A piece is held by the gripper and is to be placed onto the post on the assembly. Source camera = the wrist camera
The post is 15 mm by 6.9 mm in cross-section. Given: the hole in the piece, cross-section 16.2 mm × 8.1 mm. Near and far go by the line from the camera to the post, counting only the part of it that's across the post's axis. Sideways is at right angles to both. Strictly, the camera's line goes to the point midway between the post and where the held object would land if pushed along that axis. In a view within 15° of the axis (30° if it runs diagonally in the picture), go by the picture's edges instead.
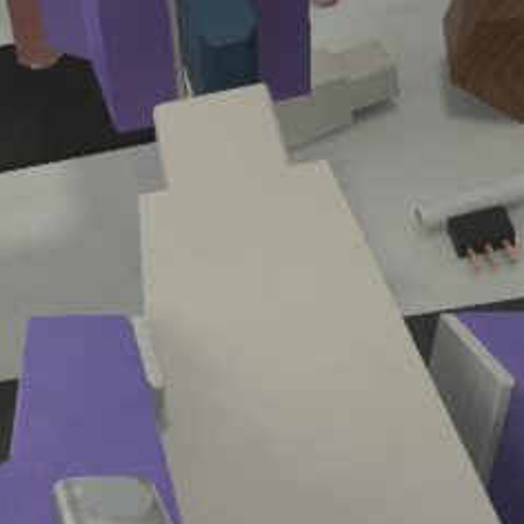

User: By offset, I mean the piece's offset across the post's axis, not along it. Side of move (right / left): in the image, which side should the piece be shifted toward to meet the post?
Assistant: Right
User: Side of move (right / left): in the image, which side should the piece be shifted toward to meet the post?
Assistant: Right
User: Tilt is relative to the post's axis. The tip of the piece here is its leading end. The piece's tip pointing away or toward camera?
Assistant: toward
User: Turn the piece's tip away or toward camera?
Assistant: away
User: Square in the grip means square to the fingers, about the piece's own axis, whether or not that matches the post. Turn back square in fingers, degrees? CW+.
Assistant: +13°
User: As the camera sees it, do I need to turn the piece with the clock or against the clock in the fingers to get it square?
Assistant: with
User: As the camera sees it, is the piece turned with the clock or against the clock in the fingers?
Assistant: against
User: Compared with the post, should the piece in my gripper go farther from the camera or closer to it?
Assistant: It should go closer to the camera.
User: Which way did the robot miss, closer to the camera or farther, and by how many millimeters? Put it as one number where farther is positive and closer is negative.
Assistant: +5 mm
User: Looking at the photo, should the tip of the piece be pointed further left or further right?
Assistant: It should be pointed further left.
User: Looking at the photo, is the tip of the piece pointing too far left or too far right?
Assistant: It's pointing too far right.
